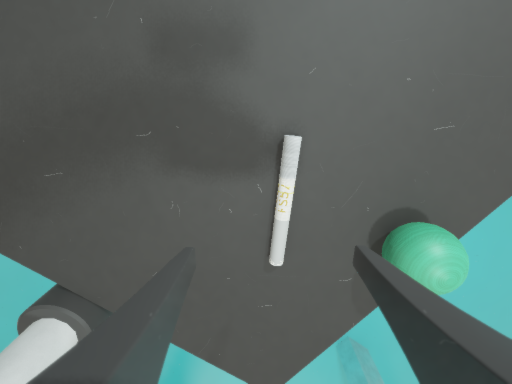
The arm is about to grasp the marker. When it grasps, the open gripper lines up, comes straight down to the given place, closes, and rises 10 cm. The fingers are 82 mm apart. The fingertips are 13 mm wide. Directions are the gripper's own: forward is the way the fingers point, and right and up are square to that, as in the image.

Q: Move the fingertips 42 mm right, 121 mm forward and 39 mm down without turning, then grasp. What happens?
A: It's held firmly, and lifts cleanly.

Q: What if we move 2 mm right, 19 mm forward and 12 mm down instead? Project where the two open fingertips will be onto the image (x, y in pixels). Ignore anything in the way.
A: [207, 254] and [340, 253]

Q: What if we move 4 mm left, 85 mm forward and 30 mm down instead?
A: [217, 230] and [306, 229]

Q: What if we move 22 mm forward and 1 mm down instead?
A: [204, 237] and [338, 235]

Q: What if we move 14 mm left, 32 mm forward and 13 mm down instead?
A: [188, 245] and [310, 243]
